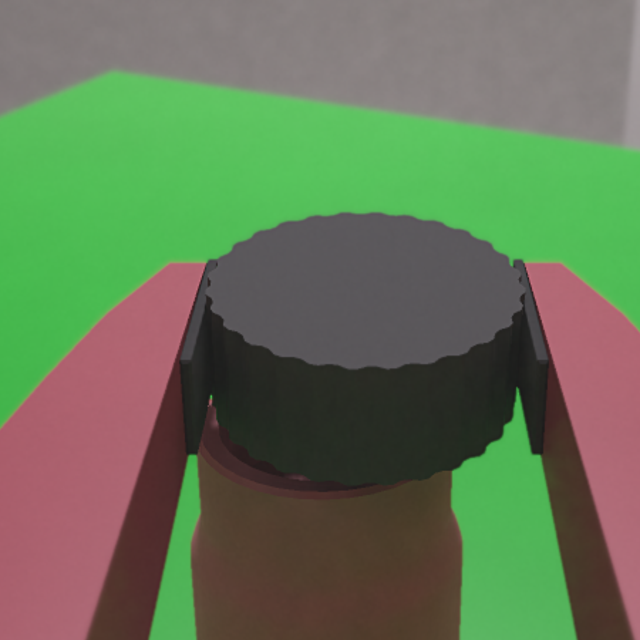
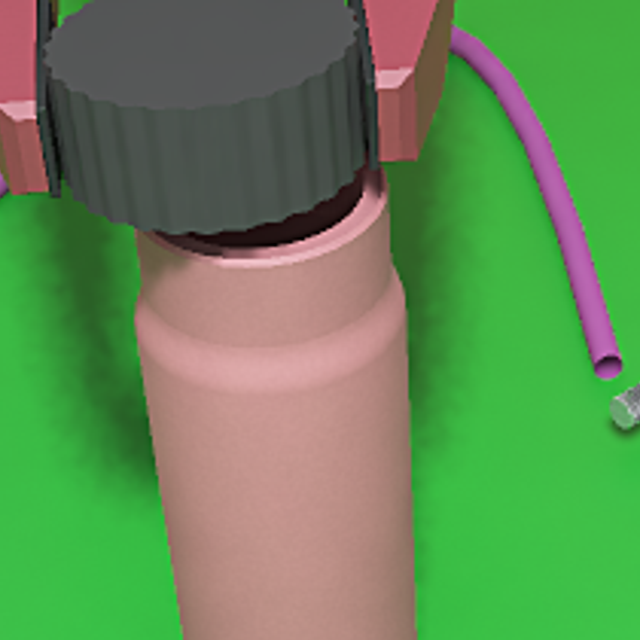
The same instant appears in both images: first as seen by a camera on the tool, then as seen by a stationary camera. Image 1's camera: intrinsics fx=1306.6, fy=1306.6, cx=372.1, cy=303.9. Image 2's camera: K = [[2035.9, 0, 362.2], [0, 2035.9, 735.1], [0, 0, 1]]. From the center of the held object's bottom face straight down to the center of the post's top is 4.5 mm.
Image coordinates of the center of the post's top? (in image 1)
[324, 422]

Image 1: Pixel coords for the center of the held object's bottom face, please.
[364, 391]

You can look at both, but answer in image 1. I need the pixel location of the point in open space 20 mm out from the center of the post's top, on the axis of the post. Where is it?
[322, 276]

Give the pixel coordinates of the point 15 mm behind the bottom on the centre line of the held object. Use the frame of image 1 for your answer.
[365, 285]

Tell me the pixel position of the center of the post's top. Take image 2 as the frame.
[258, 187]

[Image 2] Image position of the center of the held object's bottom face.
[215, 157]

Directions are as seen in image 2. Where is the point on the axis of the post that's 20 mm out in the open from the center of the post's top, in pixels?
[245, 38]

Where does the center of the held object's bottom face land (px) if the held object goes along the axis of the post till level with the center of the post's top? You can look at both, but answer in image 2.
[219, 189]

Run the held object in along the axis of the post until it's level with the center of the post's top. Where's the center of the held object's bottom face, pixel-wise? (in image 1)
[364, 423]

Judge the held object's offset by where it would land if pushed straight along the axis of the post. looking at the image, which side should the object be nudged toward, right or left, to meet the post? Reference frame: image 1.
left

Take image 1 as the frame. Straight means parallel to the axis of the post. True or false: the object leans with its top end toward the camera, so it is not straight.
True

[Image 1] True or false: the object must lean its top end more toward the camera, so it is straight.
False
